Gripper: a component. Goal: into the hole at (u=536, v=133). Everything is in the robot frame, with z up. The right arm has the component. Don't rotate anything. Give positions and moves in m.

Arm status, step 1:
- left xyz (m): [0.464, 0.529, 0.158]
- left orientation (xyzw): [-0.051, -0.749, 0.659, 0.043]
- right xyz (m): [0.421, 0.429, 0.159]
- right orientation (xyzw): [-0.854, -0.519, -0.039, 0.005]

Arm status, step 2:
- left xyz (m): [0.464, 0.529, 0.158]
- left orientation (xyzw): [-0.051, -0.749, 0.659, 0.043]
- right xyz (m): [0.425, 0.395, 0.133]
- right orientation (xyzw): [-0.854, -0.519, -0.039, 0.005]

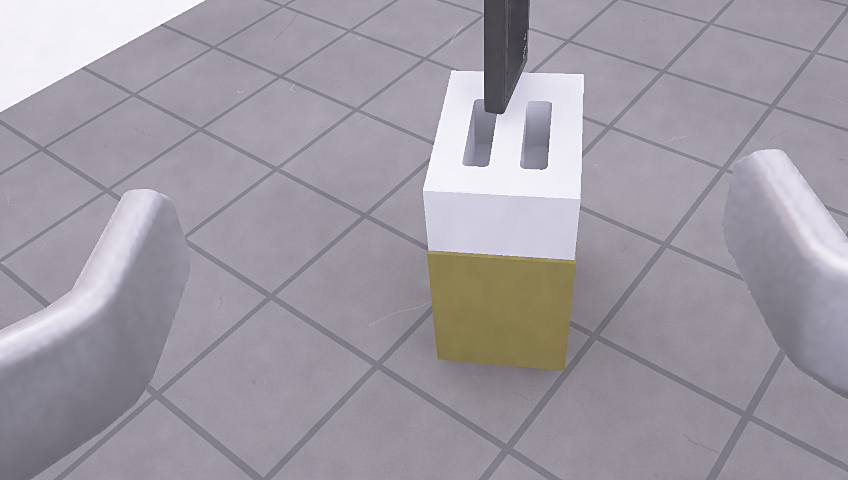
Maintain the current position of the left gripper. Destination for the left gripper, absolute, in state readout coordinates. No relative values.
[0.464, 0.529, 0.158]
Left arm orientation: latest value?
[-0.051, -0.749, 0.659, 0.043]
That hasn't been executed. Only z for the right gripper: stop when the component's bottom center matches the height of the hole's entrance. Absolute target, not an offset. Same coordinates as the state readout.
[0.425, 0.395, 0.132]
